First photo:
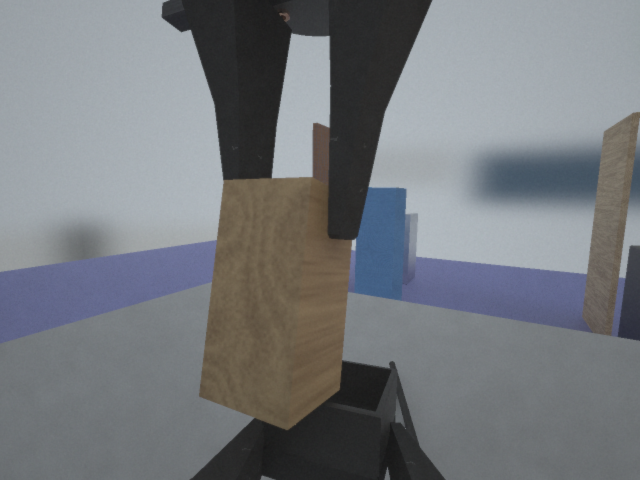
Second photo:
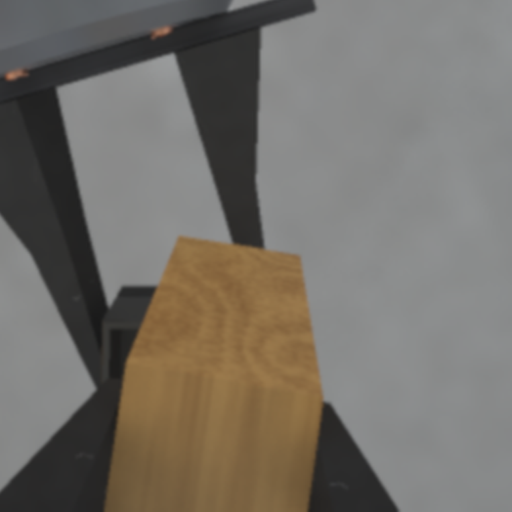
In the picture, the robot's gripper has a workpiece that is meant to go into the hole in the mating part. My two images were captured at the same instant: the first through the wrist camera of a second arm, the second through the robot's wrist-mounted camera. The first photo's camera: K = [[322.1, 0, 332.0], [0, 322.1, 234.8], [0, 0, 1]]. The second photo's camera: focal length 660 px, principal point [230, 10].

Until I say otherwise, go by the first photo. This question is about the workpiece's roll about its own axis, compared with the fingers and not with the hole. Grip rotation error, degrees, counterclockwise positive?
-3°
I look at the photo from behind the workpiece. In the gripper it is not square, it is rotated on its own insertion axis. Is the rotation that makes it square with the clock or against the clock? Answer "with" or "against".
against
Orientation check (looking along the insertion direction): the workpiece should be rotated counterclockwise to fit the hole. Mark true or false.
True
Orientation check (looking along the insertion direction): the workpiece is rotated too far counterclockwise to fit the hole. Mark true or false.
False
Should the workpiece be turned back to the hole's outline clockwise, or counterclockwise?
counterclockwise
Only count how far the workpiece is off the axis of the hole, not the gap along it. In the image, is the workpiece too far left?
Yes
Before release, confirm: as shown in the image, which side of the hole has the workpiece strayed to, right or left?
Left
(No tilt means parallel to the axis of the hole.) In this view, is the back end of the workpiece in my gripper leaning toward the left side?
No
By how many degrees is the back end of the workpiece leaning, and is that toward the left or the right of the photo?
2°, toward the right.
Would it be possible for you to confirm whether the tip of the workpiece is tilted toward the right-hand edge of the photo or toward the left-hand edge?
It is tilted toward the left-hand edge.
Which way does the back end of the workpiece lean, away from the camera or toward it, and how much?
Away from the camera, 3 degrees.
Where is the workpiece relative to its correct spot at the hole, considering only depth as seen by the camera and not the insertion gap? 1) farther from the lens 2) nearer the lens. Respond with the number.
2
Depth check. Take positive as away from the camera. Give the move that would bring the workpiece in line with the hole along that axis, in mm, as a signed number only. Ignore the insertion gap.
+15.4
